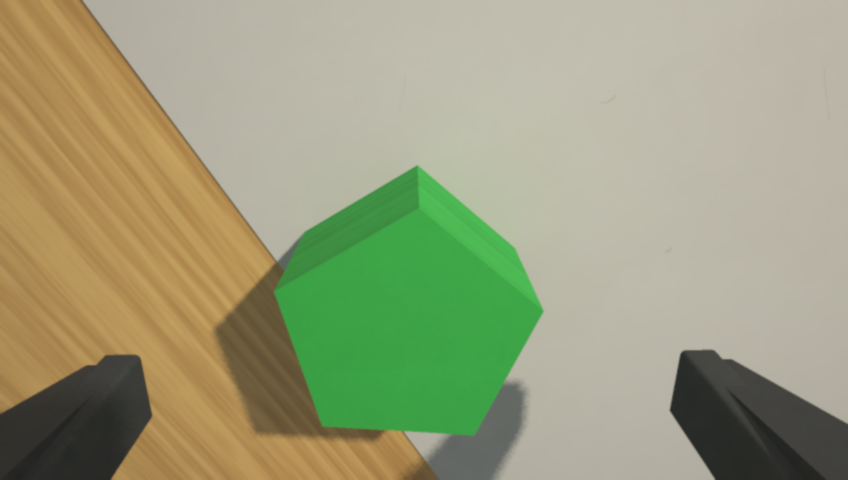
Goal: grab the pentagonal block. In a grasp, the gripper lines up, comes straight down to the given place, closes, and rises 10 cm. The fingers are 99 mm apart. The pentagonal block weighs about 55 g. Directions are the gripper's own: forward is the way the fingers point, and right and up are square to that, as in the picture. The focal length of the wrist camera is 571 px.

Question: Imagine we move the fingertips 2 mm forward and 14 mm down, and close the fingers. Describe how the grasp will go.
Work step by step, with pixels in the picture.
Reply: Open fingertips: [162, 436] and [656, 430]
Their height above the table: 39 mm
Way in: clear.
Between the pads: nothing. They close 6 mm short of it.
Answer: The fingers miss it, and close on air.

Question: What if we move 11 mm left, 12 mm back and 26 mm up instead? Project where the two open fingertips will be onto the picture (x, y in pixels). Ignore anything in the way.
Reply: [6, 289] and [660, 285]

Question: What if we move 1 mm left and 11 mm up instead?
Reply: [130, 337] and [678, 332]
